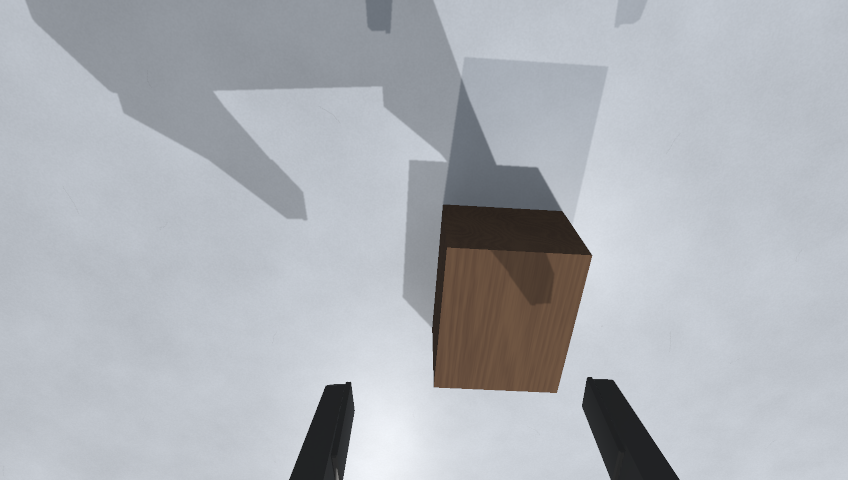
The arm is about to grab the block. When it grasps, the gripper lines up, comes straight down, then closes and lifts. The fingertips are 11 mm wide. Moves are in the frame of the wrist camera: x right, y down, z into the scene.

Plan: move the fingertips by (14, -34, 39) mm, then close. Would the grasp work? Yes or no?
Yes

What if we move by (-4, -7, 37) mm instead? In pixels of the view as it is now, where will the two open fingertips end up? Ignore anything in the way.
(357, 341) and (536, 338)

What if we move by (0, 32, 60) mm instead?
(375, 425) and (533, 422)

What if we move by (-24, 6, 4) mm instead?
(272, 411) and (496, 407)
